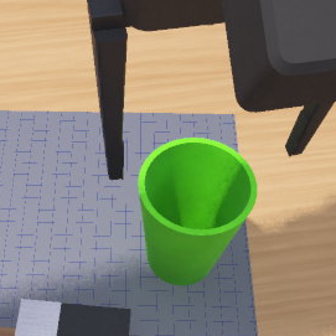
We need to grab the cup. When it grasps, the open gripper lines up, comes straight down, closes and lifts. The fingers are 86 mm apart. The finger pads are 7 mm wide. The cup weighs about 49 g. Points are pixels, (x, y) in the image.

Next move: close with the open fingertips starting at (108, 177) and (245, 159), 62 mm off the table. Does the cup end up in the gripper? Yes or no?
No
